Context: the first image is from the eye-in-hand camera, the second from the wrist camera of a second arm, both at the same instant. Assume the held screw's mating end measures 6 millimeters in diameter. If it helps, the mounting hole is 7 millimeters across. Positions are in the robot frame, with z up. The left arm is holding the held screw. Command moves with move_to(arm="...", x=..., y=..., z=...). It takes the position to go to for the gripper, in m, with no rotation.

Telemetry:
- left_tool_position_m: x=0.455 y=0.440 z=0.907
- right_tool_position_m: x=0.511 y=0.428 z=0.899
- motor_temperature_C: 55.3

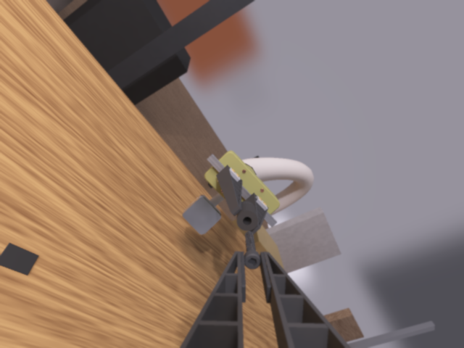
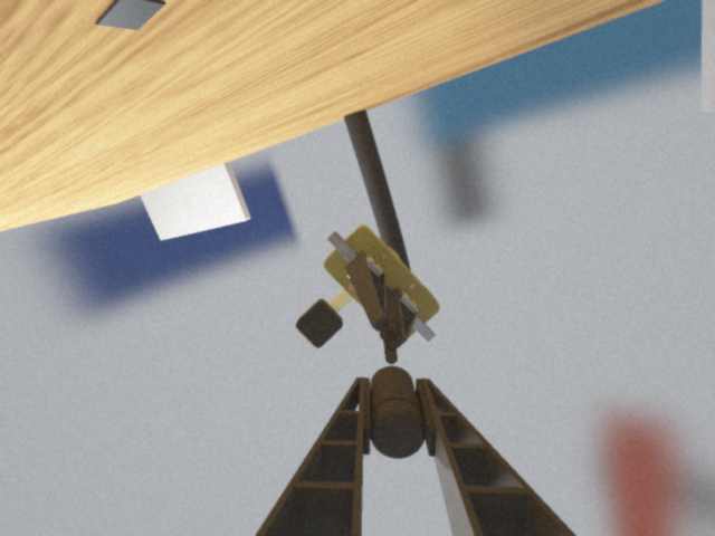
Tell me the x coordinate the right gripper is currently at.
0.511 m
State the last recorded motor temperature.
55.3 C
